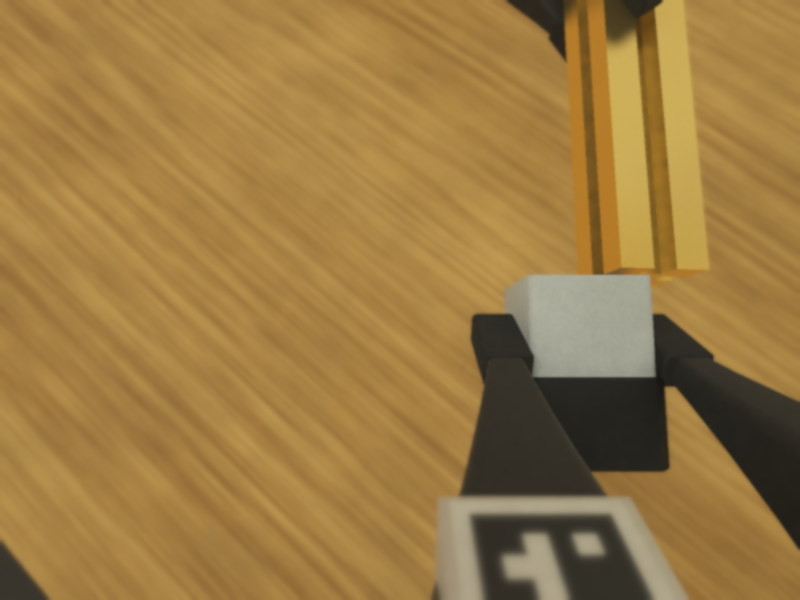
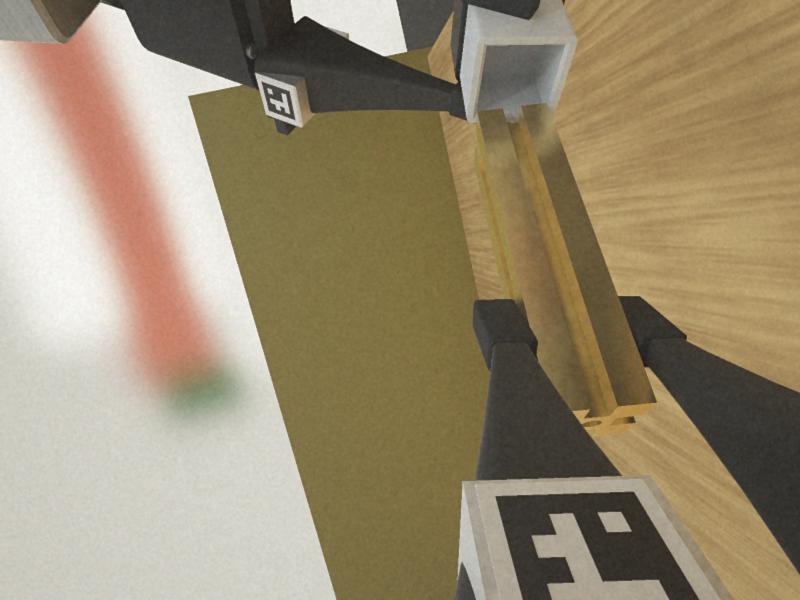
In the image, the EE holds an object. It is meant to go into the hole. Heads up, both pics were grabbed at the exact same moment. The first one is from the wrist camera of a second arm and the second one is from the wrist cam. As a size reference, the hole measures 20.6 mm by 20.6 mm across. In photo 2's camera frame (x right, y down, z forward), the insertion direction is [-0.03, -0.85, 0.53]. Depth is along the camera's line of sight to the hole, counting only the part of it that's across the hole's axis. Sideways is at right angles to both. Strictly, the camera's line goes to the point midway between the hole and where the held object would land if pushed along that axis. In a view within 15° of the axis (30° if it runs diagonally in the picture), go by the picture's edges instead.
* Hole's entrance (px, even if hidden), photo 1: [569, 283]
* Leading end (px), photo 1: [639, 277]
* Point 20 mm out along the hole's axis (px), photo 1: [566, 201]
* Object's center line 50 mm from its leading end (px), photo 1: [624, 82]
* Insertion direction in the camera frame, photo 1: [0.00, 0.99, -0.11]
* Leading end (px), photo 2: [508, 135]
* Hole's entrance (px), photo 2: [518, 83]
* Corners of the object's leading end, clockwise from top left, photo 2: [476, 111], [546, 102], [536, 156], [474, 164]
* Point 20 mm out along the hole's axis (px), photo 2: [531, 130]
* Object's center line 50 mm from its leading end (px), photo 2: [546, 268]
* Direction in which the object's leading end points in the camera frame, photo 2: [-0.07, -0.85, 0.53]
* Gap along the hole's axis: 1.5 mm
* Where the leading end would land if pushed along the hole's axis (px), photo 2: [507, 132]
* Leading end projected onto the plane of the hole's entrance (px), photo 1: [639, 284]

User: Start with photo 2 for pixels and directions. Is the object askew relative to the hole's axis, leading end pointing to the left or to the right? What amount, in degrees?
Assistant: Left, 2°

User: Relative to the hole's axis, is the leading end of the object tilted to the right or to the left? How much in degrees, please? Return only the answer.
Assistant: Left, 2°

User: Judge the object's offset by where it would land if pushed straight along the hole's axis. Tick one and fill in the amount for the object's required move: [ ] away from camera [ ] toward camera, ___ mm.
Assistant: Toward camera, 15.2 mm

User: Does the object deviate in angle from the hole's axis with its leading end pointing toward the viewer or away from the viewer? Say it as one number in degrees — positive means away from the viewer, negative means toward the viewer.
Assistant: -1

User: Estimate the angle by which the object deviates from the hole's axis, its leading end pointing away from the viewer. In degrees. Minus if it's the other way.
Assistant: -1

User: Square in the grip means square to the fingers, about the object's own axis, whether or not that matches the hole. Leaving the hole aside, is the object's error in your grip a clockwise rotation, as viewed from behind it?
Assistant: No

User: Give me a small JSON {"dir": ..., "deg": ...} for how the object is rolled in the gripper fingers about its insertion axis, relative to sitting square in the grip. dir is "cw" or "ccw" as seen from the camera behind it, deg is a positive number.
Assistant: {"dir": "ccw", "deg": 5}

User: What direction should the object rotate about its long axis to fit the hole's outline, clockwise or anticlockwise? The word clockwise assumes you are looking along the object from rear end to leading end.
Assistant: Clockwise

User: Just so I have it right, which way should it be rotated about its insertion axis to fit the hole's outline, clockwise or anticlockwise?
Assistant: Clockwise

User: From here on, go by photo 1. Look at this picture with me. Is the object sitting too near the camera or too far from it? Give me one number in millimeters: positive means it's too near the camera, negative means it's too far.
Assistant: -6.6 mm

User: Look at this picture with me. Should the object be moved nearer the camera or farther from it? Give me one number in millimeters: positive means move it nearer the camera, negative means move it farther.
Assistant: +6.6 mm
